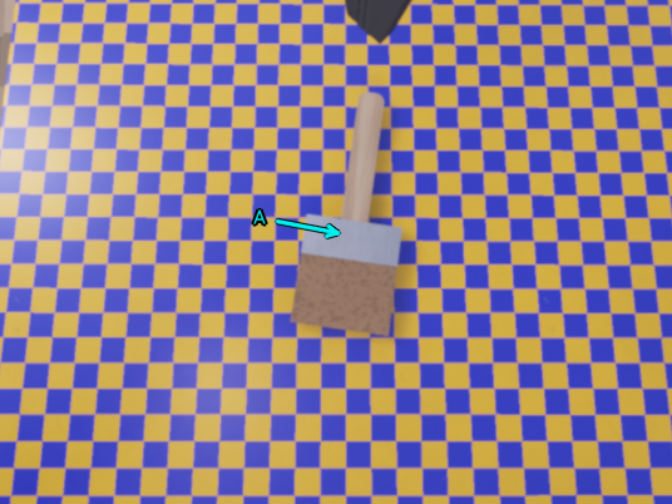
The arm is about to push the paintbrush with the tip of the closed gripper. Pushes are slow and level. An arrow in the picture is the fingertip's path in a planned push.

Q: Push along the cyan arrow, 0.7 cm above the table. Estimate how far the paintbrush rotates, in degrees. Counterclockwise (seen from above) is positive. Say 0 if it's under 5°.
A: 0
